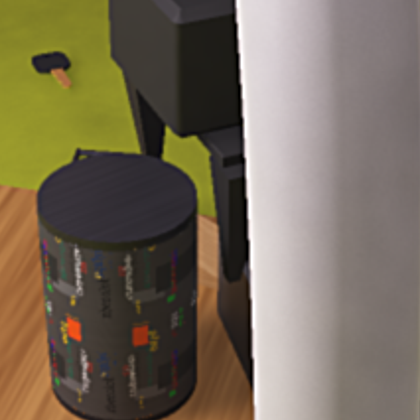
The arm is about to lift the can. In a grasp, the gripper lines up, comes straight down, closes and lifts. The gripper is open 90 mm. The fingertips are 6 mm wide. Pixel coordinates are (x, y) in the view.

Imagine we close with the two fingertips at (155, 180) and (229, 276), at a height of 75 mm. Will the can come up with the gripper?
No.
